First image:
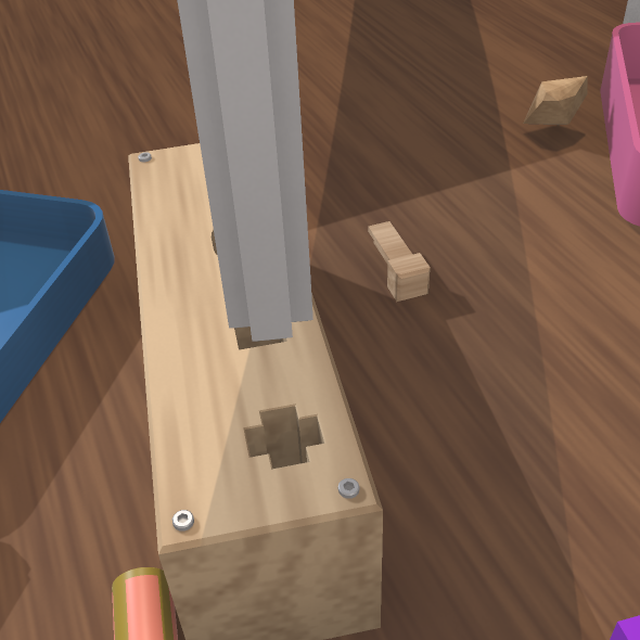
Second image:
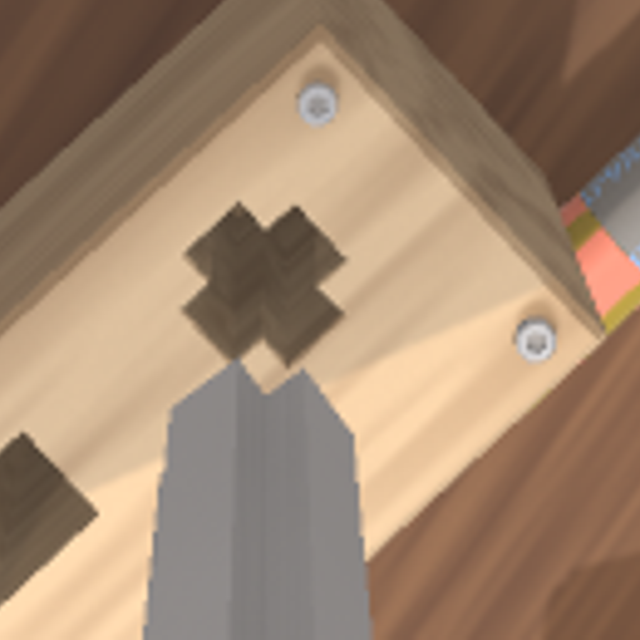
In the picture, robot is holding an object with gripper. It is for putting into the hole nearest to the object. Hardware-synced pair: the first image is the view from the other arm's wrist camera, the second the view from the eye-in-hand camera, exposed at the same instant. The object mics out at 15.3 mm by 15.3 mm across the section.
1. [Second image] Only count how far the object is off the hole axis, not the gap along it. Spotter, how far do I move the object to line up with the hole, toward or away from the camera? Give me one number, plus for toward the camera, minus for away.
+0.6 mm
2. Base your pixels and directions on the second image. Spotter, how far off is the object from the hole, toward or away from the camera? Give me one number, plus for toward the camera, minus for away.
-0.6 mm
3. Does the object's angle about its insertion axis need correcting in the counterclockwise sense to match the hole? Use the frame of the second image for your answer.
Yes.
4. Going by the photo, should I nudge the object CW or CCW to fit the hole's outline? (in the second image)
Nudge it 6.3° CCW.
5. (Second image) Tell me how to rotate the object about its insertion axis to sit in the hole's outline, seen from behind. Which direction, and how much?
Counterclockwise, 6.3 degrees
